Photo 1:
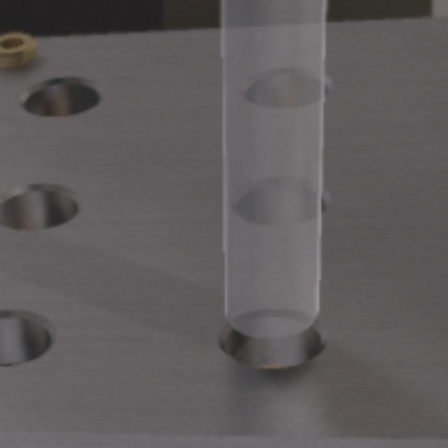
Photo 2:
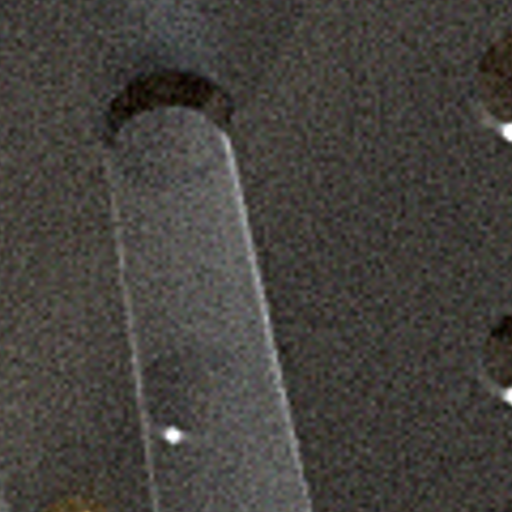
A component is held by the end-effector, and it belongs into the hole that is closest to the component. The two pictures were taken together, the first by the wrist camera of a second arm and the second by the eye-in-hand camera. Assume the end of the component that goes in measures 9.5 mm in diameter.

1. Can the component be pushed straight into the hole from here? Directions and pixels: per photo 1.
Yes. It's lined up and straight, so guide it straight in.

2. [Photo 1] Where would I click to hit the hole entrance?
(272, 337)

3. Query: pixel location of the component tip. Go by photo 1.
(271, 316)

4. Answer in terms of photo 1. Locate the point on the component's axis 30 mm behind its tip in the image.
(273, 64)

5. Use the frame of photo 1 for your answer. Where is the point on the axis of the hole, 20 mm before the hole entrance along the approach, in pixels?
(273, 177)

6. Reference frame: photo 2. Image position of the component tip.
(167, 152)

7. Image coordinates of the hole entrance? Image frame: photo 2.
(166, 130)

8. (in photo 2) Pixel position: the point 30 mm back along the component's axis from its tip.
(219, 442)

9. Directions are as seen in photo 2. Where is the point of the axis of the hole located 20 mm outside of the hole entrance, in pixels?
(197, 307)

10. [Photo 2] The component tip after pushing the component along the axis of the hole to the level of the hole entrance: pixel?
(163, 129)

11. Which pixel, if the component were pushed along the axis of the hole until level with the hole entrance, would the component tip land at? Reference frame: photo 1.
(271, 338)
